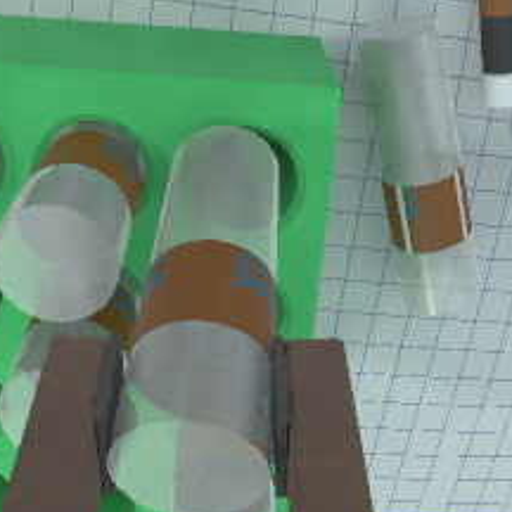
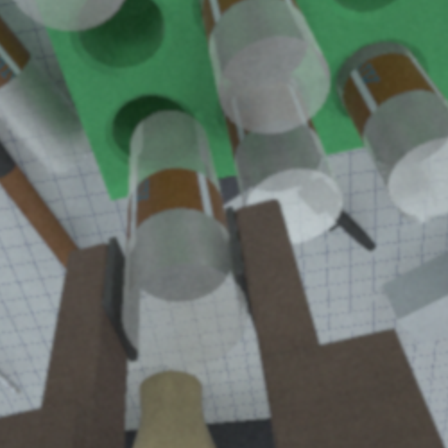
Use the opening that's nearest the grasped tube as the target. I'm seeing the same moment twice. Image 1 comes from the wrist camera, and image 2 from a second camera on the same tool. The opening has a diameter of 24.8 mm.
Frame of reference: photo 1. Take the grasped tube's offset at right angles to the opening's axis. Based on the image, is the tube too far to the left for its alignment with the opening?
Yes

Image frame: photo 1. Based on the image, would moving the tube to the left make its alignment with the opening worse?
Yes

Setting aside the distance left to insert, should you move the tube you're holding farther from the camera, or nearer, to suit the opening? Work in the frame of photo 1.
Farther

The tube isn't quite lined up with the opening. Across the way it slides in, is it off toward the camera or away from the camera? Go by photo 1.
toward

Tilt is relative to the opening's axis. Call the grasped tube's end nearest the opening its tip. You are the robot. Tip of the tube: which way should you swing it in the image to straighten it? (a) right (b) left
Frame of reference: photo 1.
b

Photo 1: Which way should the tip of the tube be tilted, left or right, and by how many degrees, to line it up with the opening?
Left, 3.3 degrees

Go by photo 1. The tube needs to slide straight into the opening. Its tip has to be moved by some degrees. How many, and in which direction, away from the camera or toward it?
11.8 degrees, away from the camera.

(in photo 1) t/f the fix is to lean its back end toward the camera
true

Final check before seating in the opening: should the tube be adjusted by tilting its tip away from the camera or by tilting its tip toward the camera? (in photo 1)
It should be adjusted by tilting its tip 11.8° away from the camera.
